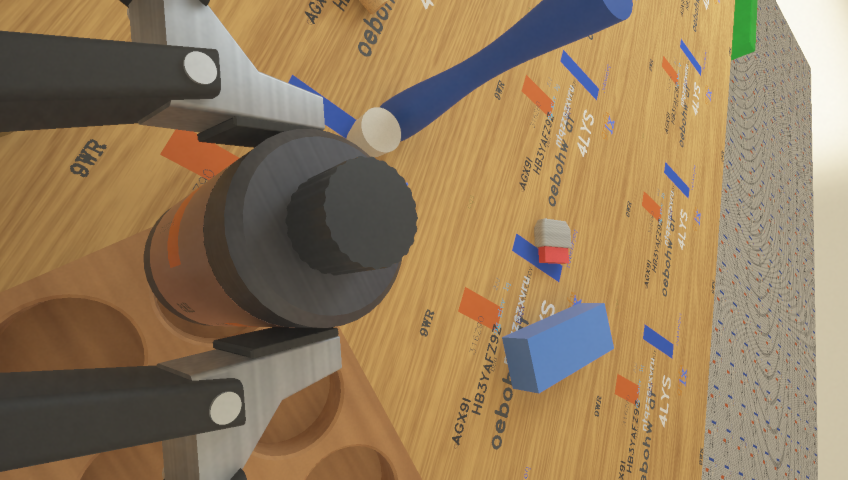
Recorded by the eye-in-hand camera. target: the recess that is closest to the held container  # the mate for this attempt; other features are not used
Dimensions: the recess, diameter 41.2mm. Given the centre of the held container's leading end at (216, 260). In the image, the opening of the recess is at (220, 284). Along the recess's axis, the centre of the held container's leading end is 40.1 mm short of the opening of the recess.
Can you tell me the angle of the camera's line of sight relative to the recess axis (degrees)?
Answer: 5°
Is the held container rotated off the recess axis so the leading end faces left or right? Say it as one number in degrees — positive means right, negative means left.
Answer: -13
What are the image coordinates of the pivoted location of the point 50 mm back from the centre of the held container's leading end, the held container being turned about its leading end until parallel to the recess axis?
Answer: (241, 254)
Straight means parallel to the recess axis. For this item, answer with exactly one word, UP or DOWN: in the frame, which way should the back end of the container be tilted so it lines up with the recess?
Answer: DOWN
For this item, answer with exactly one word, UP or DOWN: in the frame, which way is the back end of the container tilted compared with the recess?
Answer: UP
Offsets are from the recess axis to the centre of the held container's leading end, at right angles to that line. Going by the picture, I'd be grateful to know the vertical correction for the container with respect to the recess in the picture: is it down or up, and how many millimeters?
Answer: Down, 8 mm
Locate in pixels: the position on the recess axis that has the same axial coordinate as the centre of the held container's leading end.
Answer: (234, 288)
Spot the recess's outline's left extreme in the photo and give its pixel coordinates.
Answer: (152, 285)
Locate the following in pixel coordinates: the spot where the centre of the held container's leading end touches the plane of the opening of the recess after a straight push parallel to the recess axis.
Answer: (207, 262)
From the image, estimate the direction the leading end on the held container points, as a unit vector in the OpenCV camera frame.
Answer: [-0.67, 0.13, 0.73]
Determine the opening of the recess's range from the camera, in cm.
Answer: 17.4 cm
